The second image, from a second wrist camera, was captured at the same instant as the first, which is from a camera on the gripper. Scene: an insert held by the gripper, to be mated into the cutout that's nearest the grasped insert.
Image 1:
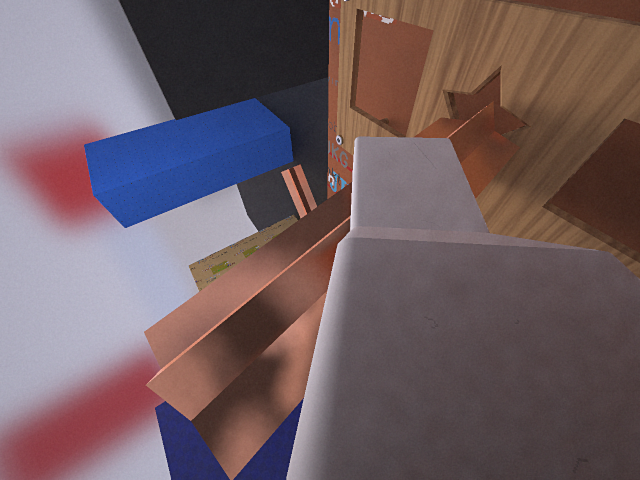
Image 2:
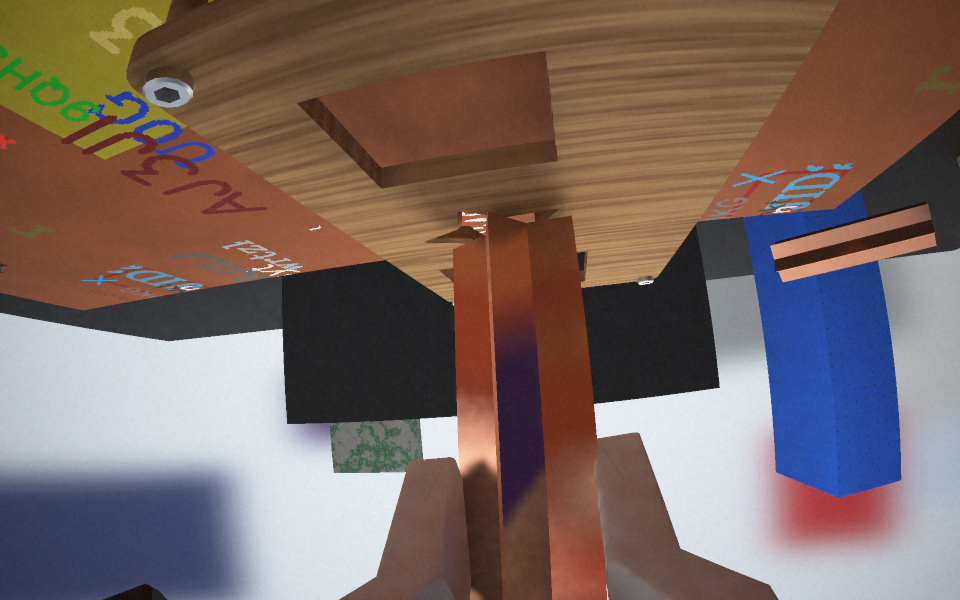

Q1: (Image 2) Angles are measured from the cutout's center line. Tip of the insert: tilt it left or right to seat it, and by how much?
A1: Left by 2°
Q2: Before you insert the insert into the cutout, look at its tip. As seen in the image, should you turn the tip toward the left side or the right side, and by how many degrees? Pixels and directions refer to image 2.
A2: The left side, 2 degrees
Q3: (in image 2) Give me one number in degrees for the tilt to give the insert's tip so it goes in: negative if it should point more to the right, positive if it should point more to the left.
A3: +2°
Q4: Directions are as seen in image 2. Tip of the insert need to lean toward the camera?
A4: Yes
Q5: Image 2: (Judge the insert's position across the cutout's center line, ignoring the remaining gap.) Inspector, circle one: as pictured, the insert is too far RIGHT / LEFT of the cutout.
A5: Right
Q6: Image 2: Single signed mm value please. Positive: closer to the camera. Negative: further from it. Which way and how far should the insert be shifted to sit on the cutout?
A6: -5
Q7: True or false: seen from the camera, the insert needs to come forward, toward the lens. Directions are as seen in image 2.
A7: False
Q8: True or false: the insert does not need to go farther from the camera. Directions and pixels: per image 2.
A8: False
